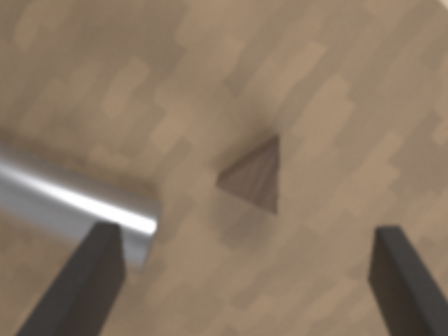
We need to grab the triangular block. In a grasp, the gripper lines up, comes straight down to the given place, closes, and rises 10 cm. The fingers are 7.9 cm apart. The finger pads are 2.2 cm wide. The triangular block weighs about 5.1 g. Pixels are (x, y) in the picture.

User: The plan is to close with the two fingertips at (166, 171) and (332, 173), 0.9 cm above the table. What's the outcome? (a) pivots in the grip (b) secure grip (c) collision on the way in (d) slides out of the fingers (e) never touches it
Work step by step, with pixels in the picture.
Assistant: Way in: clear.
The fingers overlap it by 0.7 cm from their tips.
Width at the pads: 2.8 cm
Once gripped, the pads press on it head-on.
Weight: about 5.1 g
Center of mass: (257, 176), 0.3 cm horizontally from the middle of where it's gripped
The pads can hold that.
Answer: b
